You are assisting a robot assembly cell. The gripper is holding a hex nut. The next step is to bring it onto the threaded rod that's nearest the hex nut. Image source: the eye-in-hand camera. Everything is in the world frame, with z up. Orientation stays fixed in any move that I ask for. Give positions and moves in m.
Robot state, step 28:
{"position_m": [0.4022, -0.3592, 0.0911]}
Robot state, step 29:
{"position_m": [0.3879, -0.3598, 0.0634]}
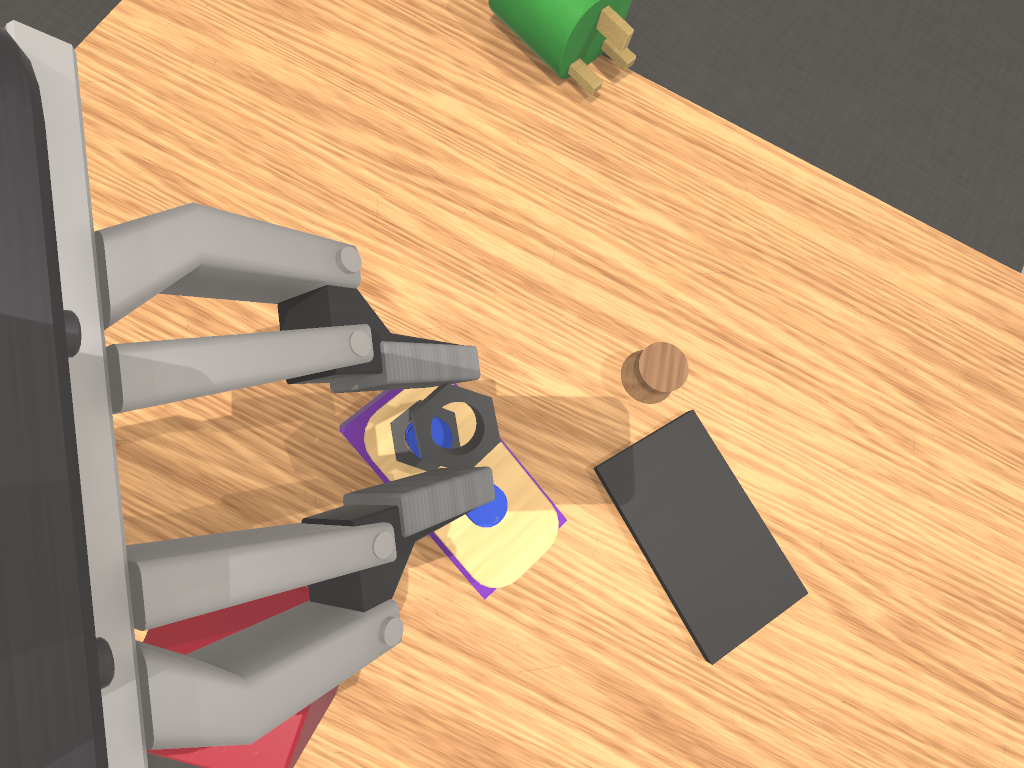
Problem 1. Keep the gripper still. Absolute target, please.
[0.3879, -0.3598, 0.0634]

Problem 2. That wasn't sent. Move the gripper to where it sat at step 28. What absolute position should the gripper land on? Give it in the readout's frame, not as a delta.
[0.4022, -0.3592, 0.0911]
